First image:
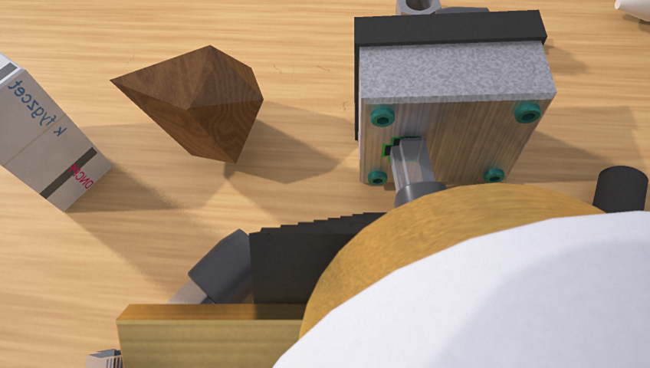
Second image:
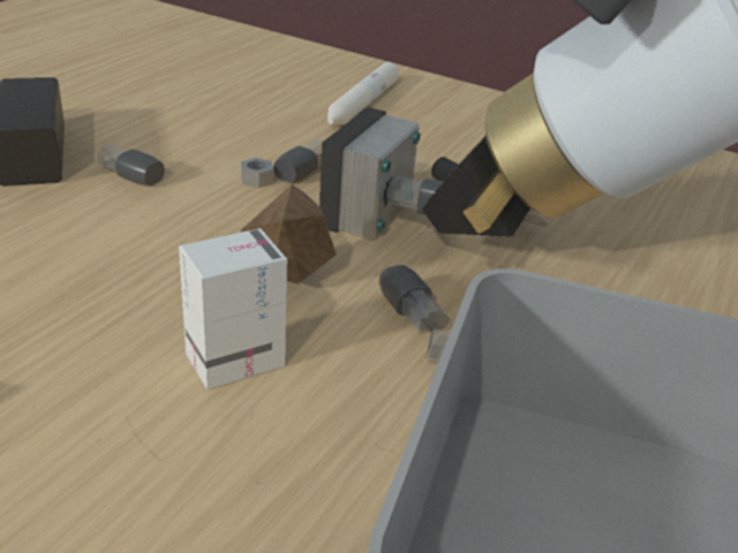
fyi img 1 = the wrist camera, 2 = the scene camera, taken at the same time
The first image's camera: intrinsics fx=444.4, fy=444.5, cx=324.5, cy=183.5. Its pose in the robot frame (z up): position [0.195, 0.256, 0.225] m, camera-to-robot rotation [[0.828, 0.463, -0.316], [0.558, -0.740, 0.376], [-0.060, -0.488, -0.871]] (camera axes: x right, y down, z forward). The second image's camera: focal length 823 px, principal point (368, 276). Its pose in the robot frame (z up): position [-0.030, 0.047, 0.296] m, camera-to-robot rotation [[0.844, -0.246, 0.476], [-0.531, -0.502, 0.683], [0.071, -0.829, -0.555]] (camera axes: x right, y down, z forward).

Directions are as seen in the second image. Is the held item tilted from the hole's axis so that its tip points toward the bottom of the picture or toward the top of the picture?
Down
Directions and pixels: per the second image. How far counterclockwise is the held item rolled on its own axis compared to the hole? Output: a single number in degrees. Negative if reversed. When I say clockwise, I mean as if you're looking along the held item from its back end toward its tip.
-1
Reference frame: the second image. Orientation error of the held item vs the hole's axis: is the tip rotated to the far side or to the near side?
Near side
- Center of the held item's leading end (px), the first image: (409, 149)
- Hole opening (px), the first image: (404, 150)
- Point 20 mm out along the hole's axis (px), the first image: (410, 213)
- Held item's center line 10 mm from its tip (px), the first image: (416, 179)
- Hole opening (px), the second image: (388, 191)
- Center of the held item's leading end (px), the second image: (390, 188)
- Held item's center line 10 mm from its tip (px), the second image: (410, 193)
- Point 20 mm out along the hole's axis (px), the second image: (428, 202)
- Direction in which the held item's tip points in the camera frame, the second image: [-0.94, -0.24, 0.23]
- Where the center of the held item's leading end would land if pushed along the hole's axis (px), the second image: (389, 188)
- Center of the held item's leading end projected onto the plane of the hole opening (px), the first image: (409, 147)
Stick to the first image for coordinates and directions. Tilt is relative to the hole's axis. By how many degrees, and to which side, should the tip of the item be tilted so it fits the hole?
5° to the right
